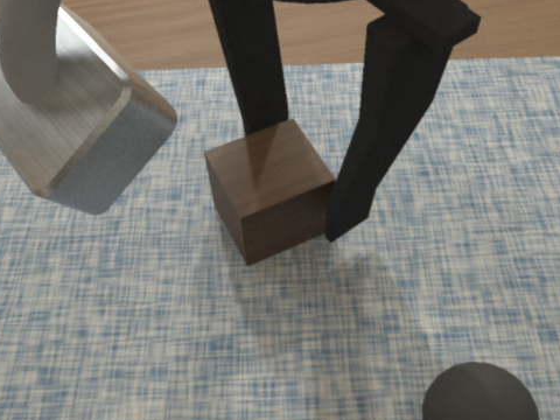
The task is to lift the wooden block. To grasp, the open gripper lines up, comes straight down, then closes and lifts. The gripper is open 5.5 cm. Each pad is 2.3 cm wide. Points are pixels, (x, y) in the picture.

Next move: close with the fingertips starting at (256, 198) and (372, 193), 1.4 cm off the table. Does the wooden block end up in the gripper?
No.
